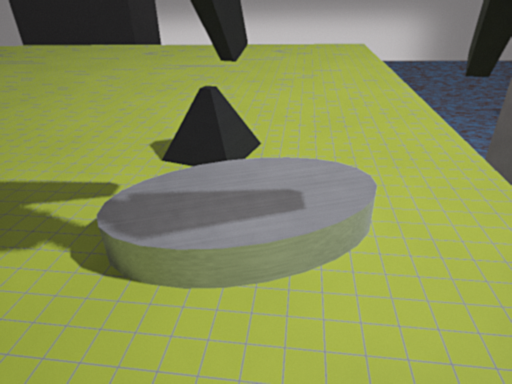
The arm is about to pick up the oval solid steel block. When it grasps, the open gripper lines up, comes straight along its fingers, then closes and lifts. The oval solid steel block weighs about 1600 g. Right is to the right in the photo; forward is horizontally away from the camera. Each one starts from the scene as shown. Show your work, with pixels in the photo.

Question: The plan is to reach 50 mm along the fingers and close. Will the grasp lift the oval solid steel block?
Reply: Open fingertips: (262, 132) and (438, 158)
Their height above the table: 41 mm
Way in: clear.
Between the pads: nothing. They close 18 mm short of it.
Answer: No.

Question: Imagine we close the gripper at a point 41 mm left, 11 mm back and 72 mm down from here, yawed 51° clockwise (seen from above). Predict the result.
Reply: Open fingertips: (230, 179) and (271, 288)
Their height above the table: 14 mm
Way in: a finger hits the oval solid steel block at (212, 170).
Answer: A finger hits the oval solid steel block on the way in.

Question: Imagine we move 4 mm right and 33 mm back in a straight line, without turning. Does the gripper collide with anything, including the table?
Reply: Path of the gripper's tip: (340, 58) to (374, 74)
Height above the table: 86 mm to 86 mm
Nothing is in the way.
Answer: No
